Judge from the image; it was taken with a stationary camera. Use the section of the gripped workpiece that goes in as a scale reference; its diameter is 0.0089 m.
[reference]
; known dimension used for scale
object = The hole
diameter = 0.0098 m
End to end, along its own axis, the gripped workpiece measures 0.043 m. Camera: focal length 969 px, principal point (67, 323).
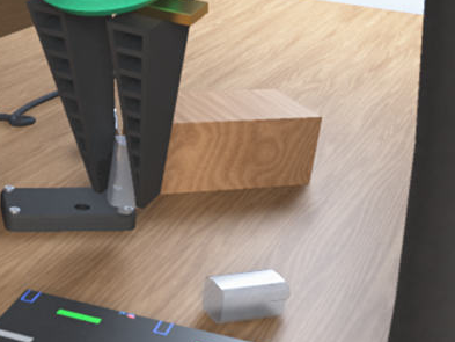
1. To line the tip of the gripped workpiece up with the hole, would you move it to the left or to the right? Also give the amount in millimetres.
24.9 mm left
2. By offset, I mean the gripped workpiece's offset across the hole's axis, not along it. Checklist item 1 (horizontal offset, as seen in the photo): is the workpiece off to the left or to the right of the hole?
Right
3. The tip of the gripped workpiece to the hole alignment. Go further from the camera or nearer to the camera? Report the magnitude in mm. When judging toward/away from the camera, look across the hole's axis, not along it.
12.4 mm further
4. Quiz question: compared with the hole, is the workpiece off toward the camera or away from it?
Toward it
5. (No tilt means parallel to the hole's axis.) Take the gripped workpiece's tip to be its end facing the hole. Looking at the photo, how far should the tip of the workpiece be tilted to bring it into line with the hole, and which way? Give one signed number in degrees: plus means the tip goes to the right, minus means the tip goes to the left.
3.5°
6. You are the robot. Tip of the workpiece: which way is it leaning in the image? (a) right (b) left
b
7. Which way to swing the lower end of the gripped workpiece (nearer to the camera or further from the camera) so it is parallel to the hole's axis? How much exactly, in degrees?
2.4° further
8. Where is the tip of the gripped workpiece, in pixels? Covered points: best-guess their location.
(123, 211)
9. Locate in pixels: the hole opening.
(82, 207)
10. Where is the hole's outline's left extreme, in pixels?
(74, 206)
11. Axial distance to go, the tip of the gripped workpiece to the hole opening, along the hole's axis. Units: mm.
4.2 mm
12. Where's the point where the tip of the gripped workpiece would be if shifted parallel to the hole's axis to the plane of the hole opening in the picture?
(123, 218)
